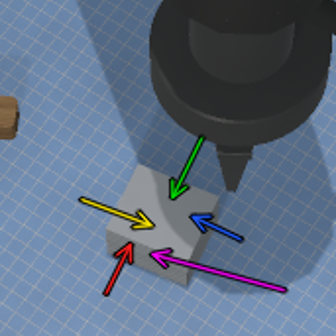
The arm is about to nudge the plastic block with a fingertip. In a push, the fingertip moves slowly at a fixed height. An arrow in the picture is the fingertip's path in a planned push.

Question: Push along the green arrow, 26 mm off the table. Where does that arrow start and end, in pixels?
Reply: From (202, 137) to (172, 197)

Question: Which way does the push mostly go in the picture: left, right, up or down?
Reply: down

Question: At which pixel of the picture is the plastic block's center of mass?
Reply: (162, 225)

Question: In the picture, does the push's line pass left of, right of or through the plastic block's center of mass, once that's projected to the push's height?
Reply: Through it

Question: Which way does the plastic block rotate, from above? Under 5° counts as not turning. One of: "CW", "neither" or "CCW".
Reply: neither
